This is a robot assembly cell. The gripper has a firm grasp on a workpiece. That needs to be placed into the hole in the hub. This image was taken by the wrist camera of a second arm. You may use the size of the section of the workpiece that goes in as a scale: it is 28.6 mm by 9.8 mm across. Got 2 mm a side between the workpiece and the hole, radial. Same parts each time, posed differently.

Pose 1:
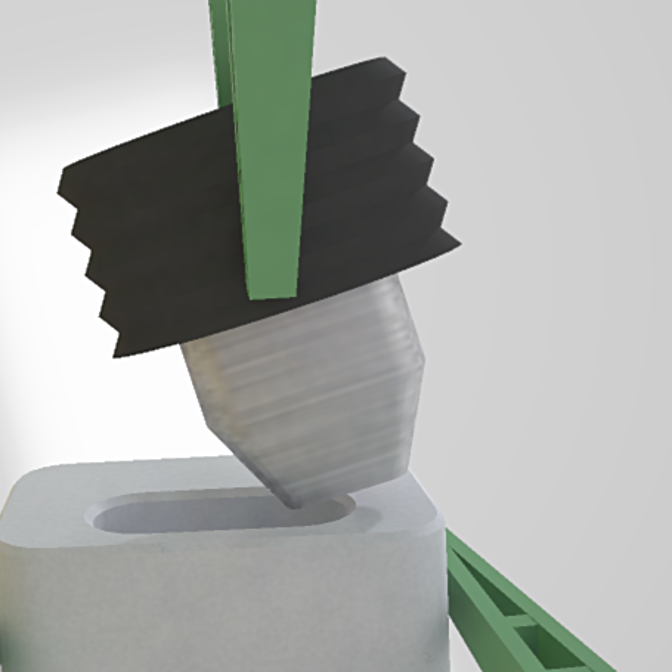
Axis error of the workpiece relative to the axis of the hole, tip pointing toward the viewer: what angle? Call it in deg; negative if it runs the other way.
3
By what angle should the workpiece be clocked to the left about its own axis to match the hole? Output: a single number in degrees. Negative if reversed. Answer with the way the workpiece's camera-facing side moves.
1
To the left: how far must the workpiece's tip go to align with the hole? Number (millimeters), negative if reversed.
16.2
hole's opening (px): (218,508)
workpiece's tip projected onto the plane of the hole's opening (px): (347,504)

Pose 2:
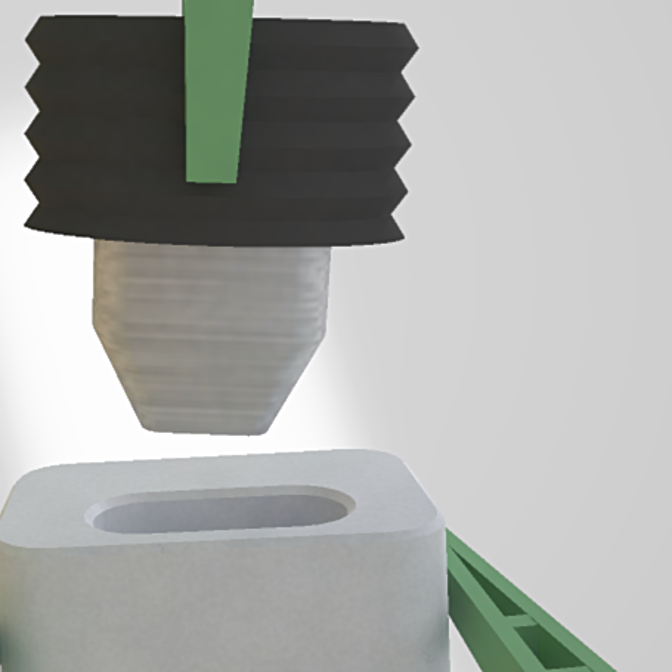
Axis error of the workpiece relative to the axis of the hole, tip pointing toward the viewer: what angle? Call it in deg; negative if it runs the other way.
-4
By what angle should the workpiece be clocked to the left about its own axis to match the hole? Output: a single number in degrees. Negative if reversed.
0
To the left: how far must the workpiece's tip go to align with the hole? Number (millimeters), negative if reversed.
-1.2
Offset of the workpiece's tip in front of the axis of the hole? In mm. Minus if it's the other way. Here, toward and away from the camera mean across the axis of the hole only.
2.7
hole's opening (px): (218,508)
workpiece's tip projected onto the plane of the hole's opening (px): (209,515)
